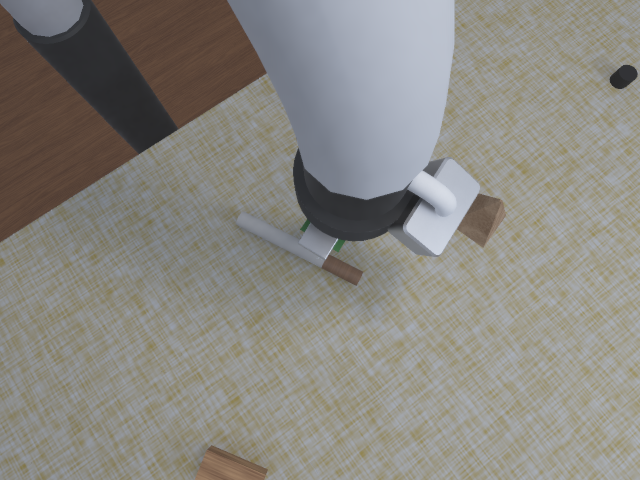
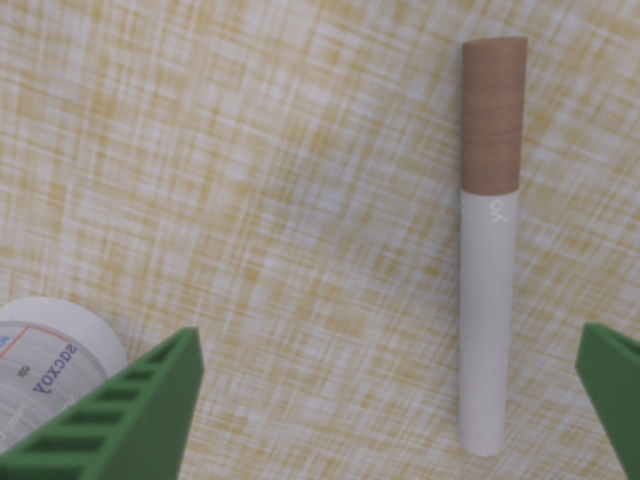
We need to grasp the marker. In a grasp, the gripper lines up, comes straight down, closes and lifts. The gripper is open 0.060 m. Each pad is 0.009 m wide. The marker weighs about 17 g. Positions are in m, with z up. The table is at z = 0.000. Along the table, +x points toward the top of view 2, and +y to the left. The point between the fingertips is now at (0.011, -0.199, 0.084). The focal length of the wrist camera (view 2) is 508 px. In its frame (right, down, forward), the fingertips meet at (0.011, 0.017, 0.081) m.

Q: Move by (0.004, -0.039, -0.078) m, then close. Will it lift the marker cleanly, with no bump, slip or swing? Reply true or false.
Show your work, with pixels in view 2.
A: Open fingertips: (393, 178) and (598, 173)
Their height above the table: 0.006 m
Way in: clear.
The fingers overlap it by 0.011 m from their tips.
Width at the pads: 0.016 m
Once gripped, the pads press on it head-on.
Weight: about 17 g
Center of mass: (486, 275), 0.031 m horizontally from the middle of where it's gripped
The pads can hold that.
Answer: true

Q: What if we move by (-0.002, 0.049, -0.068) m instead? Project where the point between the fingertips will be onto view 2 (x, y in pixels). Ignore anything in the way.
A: (192, 203)

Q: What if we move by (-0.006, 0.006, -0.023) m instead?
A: (344, 301)

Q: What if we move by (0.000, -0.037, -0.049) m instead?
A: (519, 227)

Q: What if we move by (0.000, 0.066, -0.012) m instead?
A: (23, 301)

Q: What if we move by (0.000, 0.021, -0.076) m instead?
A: (290, 188)

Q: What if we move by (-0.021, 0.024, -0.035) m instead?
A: (269, 328)

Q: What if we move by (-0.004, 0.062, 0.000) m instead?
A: (13, 362)

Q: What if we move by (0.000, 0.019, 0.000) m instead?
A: (266, 345)
